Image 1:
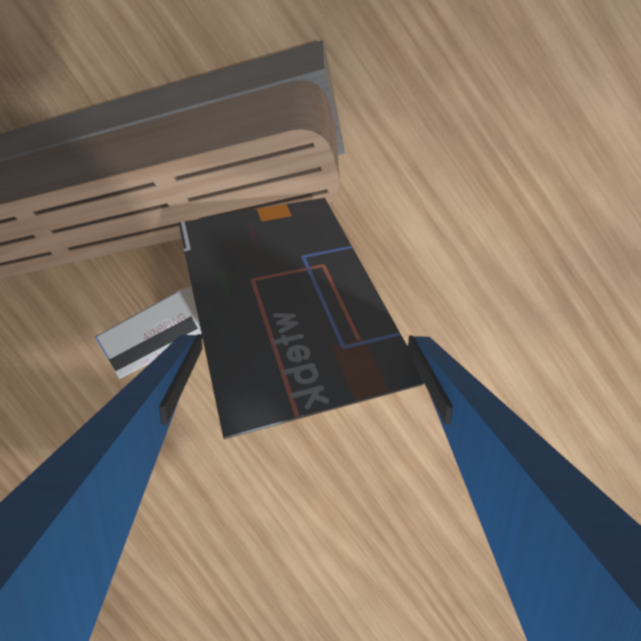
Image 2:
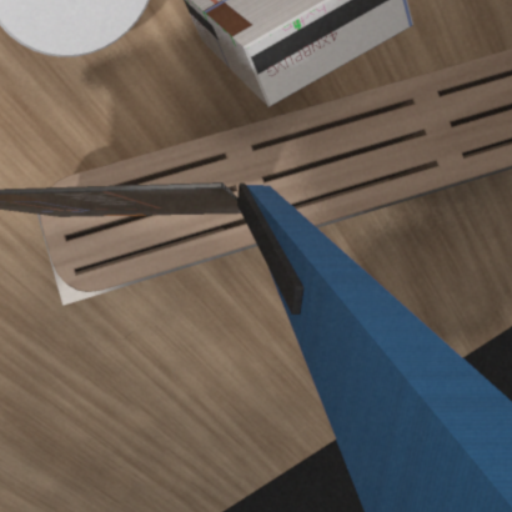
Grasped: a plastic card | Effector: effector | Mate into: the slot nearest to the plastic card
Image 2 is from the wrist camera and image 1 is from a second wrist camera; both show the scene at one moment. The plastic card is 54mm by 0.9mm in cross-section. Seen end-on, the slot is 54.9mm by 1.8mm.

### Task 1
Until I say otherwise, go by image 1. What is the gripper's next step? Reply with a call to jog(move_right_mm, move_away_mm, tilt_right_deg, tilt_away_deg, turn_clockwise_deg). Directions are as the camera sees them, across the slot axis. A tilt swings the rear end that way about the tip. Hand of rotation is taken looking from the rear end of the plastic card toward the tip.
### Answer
jog(-1.5, 2.7, -16, 7, -17)
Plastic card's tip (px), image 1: [253, 210]
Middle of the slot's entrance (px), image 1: [252, 185]
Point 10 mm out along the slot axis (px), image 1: [250, 202]
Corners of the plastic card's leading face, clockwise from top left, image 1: [182, 221], [321, 197], [321, 199], [182, 223]
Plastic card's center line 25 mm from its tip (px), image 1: [270, 254]
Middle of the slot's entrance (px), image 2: [152, 212]
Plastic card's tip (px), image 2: [152, 213]
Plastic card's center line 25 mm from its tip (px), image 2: [133, 209]
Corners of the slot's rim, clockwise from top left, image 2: [66, 234], [234, 185], [236, 190], [68, 240]
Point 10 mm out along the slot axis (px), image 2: [155, 208]
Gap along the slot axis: 17.2 mm
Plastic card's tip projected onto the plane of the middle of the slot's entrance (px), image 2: [146, 220]
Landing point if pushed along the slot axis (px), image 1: [256, 180]
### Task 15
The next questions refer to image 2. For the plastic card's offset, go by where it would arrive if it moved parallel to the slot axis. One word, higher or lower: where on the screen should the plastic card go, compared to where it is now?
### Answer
higher
